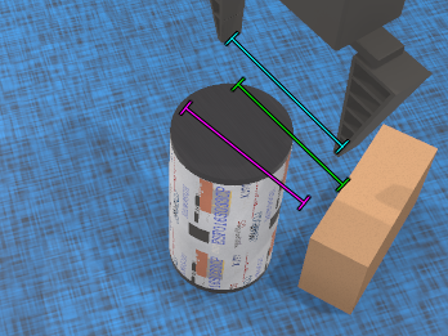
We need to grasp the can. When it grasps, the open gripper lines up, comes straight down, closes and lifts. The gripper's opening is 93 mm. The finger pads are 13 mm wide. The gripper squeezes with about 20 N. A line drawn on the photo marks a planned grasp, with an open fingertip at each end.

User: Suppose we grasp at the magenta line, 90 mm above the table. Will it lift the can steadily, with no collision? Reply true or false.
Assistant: true
